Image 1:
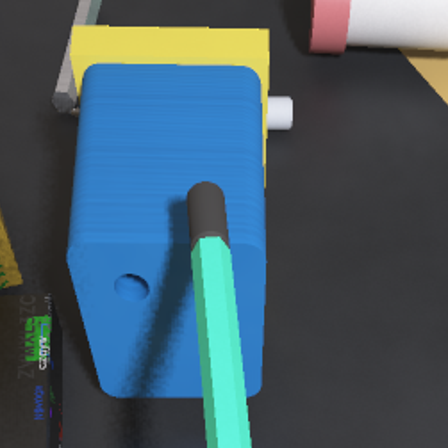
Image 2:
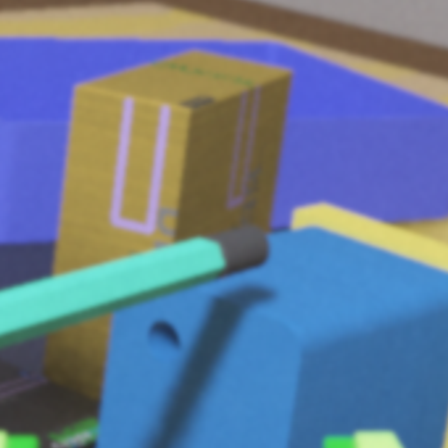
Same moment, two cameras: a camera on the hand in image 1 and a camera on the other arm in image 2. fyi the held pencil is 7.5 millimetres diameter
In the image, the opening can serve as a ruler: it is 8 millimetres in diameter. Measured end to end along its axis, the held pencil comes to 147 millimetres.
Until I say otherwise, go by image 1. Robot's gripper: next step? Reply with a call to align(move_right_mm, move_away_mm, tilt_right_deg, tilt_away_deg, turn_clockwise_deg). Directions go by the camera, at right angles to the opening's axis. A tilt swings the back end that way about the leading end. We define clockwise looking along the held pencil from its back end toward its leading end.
align(-14.8, 25.8, -4, 0, 0)
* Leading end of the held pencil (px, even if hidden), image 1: (205, 195)
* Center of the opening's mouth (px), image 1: (131, 287)
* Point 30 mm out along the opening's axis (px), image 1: (126, 397)
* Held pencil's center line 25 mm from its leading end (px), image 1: (214, 294)
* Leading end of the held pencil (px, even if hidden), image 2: (255, 245)
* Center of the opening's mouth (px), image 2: (163, 341)
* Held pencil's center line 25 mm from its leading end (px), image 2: (169, 271)
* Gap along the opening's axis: 0.4 mm
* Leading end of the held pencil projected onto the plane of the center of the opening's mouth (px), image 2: (256, 245)
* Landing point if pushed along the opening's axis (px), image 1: (205, 193)
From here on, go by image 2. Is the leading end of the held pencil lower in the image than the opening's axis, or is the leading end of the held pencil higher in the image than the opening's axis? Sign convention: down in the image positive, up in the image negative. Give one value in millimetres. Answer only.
-12.5
